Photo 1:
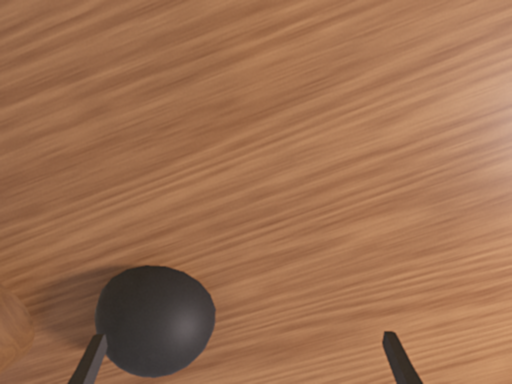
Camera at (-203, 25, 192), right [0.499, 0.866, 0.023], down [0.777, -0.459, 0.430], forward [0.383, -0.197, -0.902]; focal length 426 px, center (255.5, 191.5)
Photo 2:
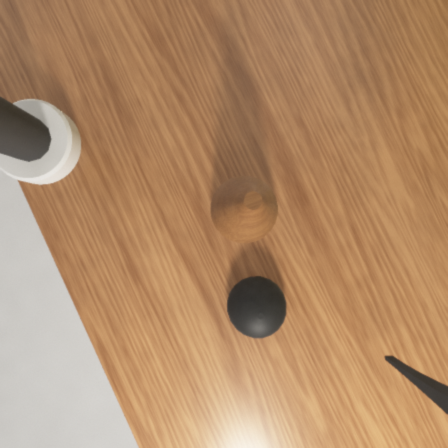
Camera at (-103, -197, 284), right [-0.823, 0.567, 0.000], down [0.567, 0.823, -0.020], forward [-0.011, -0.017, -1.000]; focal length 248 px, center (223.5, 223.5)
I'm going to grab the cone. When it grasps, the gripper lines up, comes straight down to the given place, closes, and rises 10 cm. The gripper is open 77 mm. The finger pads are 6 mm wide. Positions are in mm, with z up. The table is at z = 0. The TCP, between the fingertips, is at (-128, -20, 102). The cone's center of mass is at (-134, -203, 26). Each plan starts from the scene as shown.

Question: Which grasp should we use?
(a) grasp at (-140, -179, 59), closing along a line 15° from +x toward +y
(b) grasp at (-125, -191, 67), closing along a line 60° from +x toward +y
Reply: (b)
